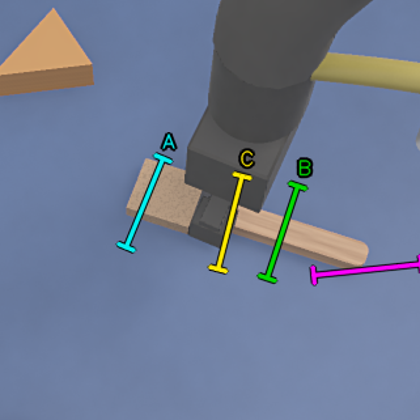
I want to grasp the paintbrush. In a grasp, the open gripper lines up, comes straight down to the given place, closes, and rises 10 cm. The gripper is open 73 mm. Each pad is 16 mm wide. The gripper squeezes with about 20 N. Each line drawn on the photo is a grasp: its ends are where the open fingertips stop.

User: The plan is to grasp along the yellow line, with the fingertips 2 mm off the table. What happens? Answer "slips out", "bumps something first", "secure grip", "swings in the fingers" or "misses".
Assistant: secure grip
